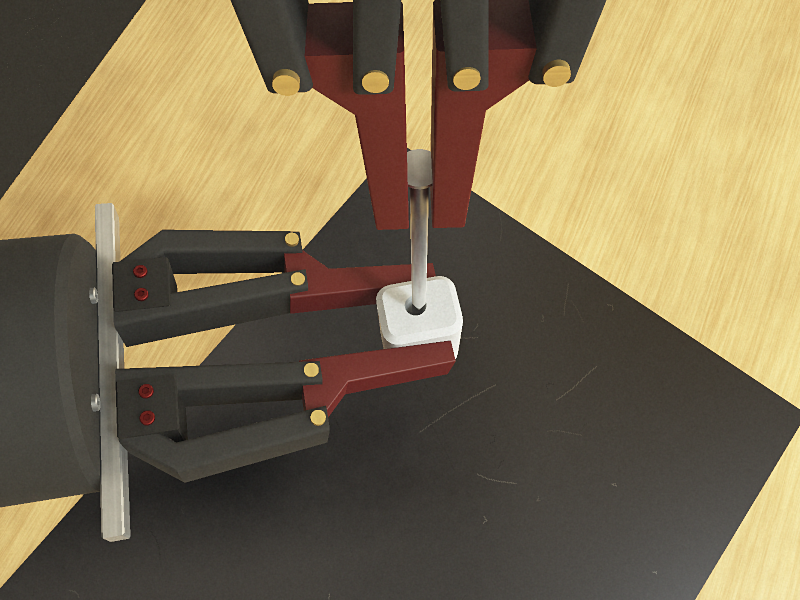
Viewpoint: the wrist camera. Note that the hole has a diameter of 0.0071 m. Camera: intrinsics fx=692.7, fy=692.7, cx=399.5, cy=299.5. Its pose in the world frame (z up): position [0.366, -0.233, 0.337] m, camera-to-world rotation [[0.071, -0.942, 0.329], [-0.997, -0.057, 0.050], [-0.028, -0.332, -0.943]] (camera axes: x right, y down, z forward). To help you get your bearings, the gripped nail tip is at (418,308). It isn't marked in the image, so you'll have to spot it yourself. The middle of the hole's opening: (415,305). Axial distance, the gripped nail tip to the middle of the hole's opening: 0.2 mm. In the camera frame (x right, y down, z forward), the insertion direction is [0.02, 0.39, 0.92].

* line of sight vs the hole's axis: 23°

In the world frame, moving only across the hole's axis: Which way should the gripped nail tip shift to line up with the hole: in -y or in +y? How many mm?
+y, 1 mm

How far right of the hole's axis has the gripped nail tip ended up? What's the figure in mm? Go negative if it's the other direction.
1

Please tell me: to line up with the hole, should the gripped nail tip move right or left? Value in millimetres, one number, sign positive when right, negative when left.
-1

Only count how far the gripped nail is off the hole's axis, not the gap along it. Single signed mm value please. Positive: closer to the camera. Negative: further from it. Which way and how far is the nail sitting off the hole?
1

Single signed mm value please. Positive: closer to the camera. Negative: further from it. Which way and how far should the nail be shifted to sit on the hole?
-1

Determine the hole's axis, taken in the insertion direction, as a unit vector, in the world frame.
[-0.06, 0.00, -1.00]
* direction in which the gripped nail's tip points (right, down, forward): [0.02, 0.39, 0.92]
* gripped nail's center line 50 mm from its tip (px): (419,234)

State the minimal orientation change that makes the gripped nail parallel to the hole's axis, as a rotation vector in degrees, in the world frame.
[0, 0, 0]

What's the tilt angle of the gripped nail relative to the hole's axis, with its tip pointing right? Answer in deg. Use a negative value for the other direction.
0
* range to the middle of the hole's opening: 22.5 cm
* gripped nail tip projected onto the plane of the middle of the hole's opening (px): (418,309)
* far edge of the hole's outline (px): (415,295)
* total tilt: 0°
